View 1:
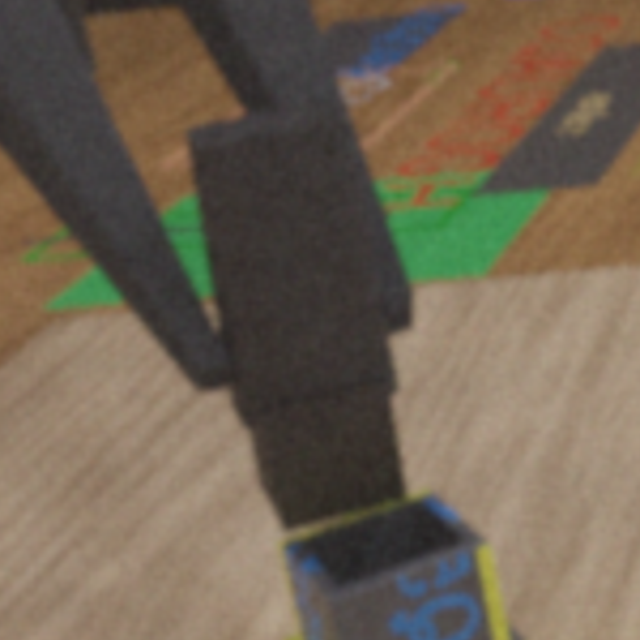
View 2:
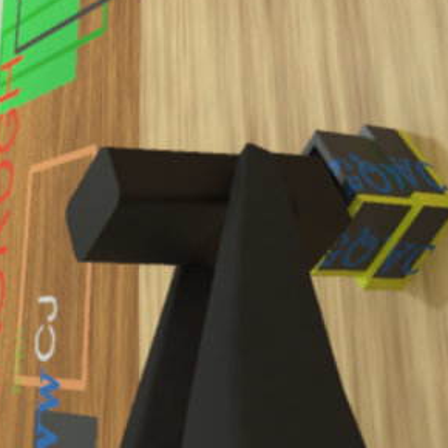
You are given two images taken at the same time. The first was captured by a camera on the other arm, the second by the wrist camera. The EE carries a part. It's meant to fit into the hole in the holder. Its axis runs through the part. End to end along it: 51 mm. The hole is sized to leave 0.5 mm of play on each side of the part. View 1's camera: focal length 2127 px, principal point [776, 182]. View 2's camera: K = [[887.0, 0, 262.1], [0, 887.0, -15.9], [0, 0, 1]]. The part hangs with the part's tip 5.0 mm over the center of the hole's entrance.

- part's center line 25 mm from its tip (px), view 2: [216, 209]
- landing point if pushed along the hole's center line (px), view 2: [335, 215]
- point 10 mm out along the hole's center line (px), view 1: [366, 470]
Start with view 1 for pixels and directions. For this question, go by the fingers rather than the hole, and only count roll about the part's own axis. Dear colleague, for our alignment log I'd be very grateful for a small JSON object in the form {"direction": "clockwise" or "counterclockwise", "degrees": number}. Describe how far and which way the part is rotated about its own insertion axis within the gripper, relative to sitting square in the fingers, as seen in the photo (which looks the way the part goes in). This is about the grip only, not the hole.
{"direction": "clockwise", "degrees": 6}
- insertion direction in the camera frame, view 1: [0.14, 0.94, 0.30]
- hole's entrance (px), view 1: [381, 540]
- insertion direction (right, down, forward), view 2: [0.79, 0.20, 0.58]
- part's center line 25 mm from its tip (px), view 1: [300, 317]
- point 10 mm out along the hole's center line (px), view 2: [276, 198]
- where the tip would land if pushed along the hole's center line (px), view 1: [341, 529]
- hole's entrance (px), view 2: [312, 201]
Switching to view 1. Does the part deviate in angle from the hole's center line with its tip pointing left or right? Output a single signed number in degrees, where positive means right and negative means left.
-2
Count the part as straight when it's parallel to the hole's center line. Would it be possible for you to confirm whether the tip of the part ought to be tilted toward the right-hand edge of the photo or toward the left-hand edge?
It ought to be tilted toward the right-hand edge.
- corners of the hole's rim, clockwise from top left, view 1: [297, 539], [420, 496], [467, 540], [339, 587]
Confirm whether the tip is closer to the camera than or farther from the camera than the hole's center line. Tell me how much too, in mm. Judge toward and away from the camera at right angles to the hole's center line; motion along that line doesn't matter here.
6.3 mm farther
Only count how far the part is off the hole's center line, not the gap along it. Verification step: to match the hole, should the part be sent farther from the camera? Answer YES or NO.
NO
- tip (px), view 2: [317, 214]
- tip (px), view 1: [333, 495]
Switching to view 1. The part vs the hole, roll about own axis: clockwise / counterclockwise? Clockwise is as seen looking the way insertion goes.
clockwise
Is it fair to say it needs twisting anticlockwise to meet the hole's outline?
Yes
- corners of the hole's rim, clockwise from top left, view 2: [314, 143], [351, 200], [311, 260], [277, 201]
